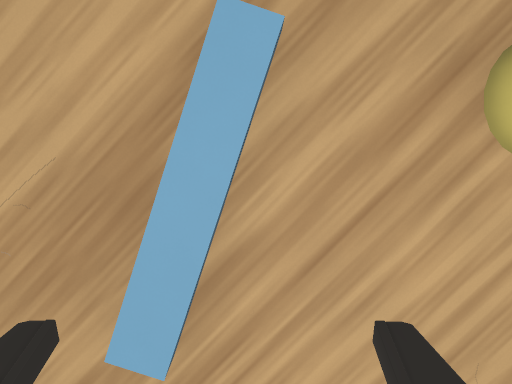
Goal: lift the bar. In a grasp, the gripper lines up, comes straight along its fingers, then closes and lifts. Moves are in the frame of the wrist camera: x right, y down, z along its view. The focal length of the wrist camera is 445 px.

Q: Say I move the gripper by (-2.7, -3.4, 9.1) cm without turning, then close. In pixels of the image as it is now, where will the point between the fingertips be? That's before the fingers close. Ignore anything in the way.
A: (171, 184)

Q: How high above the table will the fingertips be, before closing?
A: 1.1 cm

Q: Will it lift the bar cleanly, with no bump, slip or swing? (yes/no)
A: yes

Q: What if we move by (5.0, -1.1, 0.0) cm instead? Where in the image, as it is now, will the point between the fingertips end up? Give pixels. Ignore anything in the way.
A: (435, 282)

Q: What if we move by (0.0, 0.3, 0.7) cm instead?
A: (218, 333)

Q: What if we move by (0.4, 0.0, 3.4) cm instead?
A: (239, 295)

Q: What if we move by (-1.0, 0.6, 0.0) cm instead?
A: (170, 357)

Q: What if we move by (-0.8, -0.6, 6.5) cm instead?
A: (209, 258)

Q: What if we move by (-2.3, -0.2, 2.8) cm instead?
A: (143, 293)

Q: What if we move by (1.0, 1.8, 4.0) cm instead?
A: (257, 348)

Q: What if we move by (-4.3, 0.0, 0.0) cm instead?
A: (26, 329)
